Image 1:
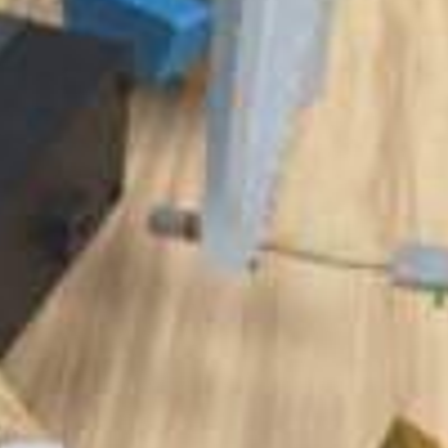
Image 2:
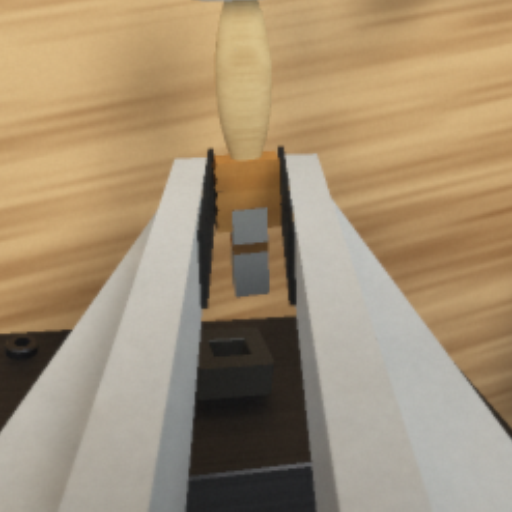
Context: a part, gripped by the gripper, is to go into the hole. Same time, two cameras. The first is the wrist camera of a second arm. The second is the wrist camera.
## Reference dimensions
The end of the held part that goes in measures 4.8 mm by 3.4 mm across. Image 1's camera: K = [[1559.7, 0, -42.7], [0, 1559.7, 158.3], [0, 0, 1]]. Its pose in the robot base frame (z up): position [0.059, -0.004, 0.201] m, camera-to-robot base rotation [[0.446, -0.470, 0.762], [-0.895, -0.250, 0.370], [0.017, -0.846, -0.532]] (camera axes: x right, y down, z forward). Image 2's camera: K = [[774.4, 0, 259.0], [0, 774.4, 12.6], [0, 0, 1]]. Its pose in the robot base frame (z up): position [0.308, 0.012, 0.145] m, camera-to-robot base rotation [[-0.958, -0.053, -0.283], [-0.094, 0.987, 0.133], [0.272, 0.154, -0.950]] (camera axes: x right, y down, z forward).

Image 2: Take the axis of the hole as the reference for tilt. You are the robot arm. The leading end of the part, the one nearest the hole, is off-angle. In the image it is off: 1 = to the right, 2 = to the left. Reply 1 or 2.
1

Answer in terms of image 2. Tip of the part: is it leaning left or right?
Right.

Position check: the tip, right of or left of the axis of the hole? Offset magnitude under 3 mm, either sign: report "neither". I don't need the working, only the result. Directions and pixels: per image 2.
neither

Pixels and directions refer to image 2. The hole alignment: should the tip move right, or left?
left

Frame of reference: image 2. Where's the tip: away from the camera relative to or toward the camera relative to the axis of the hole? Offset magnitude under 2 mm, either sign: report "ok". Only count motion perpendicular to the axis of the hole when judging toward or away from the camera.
toward

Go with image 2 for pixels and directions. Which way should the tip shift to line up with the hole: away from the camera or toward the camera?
away

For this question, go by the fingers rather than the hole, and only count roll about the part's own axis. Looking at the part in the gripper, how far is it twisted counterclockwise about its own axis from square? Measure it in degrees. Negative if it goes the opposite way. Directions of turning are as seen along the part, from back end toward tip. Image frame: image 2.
+8.2

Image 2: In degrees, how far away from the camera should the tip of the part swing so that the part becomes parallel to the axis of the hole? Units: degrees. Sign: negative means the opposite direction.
-3.8

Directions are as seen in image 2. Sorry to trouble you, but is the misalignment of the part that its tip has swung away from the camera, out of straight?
Yes
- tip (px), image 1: [150, 219]
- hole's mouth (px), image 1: [82, 229]
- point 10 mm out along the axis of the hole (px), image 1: [134, 244]
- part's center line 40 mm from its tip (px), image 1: [384, 260]
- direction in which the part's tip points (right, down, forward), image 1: [-0.95, -0.16, 0.28]
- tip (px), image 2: [250, 289]
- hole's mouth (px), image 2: [229, 347]
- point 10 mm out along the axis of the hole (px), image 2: [235, 284]
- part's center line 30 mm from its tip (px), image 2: [243, 83]
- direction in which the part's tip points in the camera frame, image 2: [0.03, 0.98, 0.20]
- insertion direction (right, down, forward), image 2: [-0.09, 0.99, 0.13]
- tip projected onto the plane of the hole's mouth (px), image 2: [242, 372]
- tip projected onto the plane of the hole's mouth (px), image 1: [83, 200]

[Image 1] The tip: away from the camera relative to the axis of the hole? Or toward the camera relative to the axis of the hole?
toward

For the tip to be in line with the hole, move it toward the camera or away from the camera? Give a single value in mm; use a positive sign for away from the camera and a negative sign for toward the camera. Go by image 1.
+4.0
